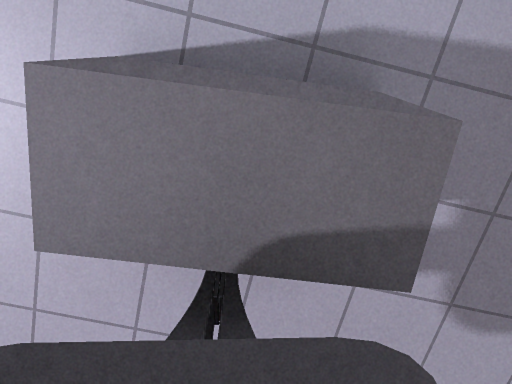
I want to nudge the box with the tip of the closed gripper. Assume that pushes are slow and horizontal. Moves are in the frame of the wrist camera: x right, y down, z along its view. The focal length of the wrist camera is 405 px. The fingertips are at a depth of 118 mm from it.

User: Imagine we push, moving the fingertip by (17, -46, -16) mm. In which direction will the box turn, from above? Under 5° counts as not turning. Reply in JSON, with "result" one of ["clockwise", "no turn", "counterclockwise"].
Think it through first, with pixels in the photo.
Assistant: The push goes from (222, 281) to (284, 112).
In the photo, it goes mostly up.
The center of mass is at (240, 156). Projected to the push's height, it's at (242, 146).
The push's line passes right of the center of mass.
Pushing up, right of the center of mass, turns it counterclockwise.
Answer: {"result": "counterclockwise"}
